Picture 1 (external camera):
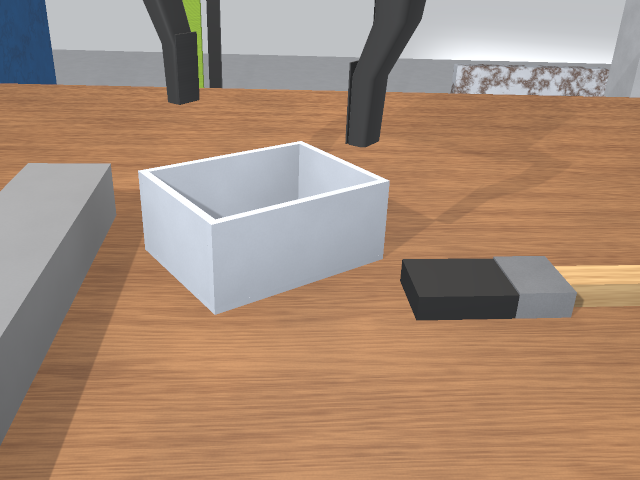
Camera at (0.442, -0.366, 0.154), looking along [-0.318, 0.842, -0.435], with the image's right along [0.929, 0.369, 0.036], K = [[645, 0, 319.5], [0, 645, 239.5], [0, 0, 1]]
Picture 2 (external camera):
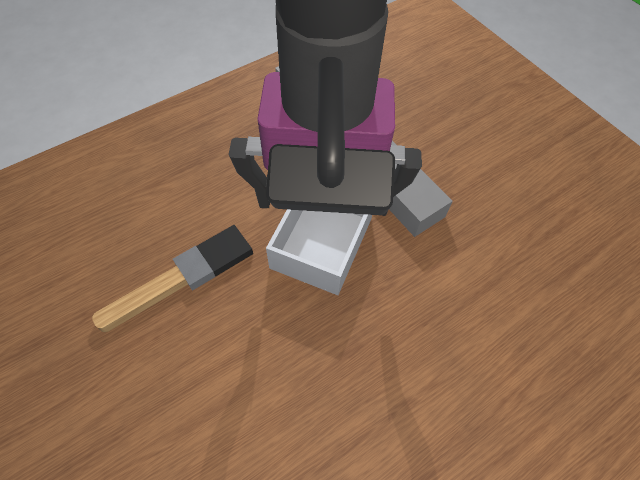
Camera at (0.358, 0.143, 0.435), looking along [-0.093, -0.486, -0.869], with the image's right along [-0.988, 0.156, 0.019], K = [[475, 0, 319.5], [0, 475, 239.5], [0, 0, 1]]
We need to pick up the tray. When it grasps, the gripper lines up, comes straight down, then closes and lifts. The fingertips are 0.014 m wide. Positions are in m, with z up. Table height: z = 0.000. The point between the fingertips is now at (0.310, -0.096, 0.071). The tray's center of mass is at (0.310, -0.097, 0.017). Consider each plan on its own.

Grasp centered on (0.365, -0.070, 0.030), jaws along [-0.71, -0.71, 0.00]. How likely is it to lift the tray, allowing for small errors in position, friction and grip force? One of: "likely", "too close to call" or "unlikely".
likely

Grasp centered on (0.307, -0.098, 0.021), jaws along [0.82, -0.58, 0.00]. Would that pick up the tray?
Yes

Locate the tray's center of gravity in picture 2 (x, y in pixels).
(322, 234)
